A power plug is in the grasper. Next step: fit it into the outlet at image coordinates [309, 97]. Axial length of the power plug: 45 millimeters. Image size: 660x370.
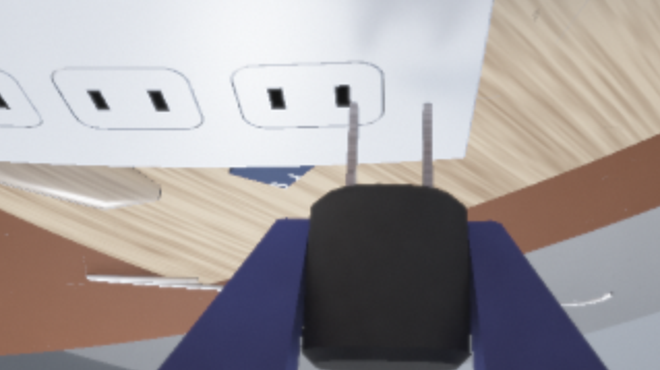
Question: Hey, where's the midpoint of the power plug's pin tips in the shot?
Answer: [390, 109]
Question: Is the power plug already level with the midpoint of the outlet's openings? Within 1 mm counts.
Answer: no
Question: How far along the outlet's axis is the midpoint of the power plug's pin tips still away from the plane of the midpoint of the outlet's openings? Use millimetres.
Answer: 8 mm
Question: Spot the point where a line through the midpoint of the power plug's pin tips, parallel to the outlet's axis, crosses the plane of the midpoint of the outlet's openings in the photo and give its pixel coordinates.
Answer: [387, 72]
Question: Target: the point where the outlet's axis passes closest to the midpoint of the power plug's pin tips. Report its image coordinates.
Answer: [309, 133]
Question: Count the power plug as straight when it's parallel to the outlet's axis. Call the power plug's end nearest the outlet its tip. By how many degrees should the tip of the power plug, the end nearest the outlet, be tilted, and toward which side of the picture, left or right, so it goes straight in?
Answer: 4° to the left
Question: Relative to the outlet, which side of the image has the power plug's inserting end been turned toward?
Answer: Right
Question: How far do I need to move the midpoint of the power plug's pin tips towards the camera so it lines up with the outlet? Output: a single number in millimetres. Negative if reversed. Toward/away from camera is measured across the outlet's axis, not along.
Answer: -8
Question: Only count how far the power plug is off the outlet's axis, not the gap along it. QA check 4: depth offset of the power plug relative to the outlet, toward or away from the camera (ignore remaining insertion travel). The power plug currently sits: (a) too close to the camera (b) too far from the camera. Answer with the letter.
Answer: a
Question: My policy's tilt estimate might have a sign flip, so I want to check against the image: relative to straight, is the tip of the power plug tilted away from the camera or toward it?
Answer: The tip is tilted toward the camera.
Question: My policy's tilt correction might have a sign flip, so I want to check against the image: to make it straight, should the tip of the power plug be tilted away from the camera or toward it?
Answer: The tip should be tilted away from the camera.
